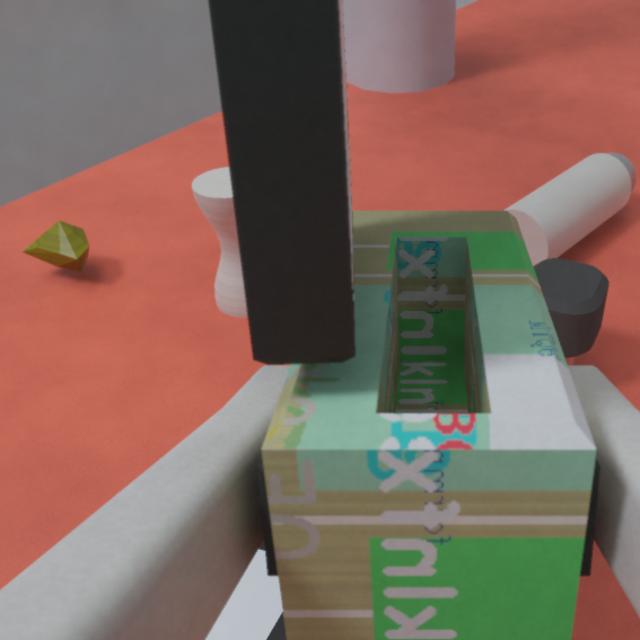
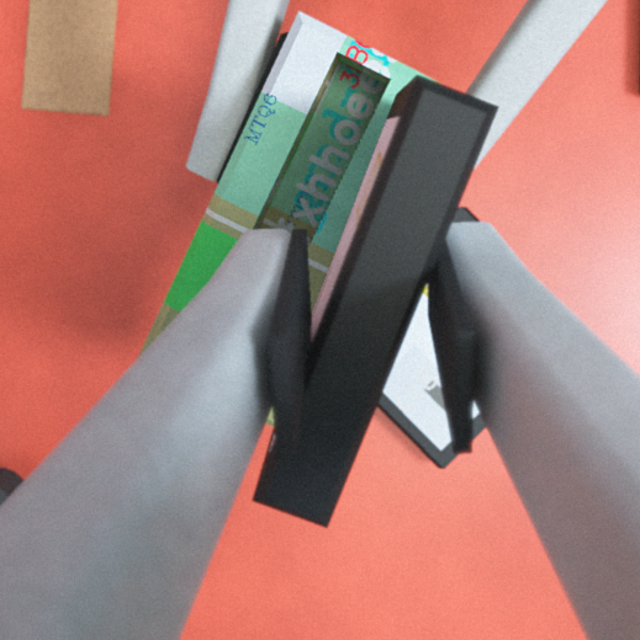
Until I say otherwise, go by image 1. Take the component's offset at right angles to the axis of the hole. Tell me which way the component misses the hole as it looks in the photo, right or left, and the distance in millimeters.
Left, 16 millimeters
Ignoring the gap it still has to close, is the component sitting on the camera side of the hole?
No
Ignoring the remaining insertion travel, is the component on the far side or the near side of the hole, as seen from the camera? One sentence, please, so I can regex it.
It is on the far side.
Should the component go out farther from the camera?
No
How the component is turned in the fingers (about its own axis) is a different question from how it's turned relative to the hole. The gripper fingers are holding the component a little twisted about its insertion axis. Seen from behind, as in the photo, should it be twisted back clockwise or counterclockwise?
Counterclockwise
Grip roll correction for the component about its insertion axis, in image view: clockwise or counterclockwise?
counterclockwise
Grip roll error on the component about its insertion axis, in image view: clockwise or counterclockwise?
clockwise
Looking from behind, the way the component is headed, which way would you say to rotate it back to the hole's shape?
Clockwise.
